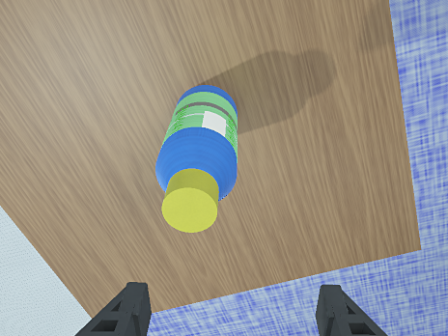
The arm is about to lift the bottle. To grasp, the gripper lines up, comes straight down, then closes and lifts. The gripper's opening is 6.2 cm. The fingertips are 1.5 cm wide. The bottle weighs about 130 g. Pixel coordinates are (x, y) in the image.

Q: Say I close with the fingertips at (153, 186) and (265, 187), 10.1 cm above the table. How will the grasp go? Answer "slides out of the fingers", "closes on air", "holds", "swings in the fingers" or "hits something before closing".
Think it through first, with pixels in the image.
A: Way in: clear.
The fingers overlap it by 2.2 cm from their tips.
Width at the pads: 3.1 cm
Once gripped, the pads press on it about 20° from head-on.
Weight: about 130 g
Center of mass: (201, 146), 0.0 cm horizontally from the middle of where it's gripped
The pads can hold that.
Answer: holds
